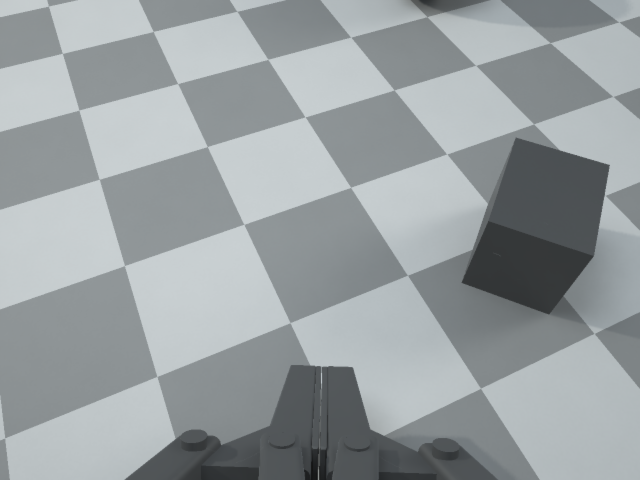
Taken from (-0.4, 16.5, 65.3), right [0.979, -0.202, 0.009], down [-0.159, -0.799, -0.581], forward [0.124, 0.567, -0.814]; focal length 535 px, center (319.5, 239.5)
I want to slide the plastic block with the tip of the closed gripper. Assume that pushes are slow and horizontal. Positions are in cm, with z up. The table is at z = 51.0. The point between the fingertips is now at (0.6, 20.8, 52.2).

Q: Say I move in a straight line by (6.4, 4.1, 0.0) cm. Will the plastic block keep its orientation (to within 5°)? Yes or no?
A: No
